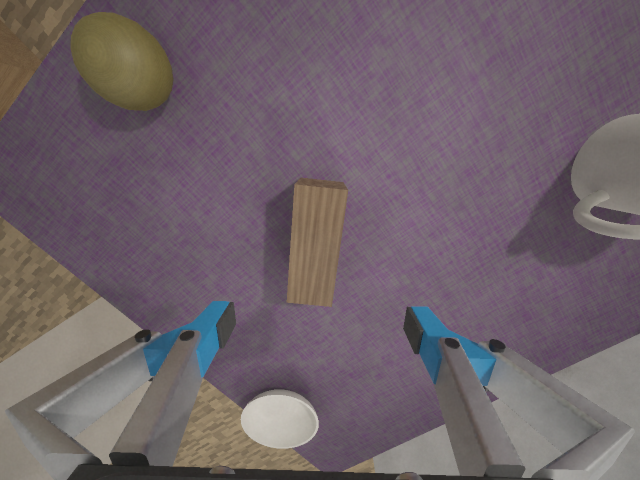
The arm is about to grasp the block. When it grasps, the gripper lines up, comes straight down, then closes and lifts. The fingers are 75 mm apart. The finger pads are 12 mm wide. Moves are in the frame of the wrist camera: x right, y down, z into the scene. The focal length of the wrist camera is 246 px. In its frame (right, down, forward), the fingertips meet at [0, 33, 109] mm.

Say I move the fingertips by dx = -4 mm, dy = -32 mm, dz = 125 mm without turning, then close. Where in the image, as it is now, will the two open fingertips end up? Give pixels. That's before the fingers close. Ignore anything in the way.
[276, 240] and [354, 242]

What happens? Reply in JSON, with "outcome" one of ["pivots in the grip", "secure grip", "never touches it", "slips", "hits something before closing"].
{"outcome": "secure grip"}
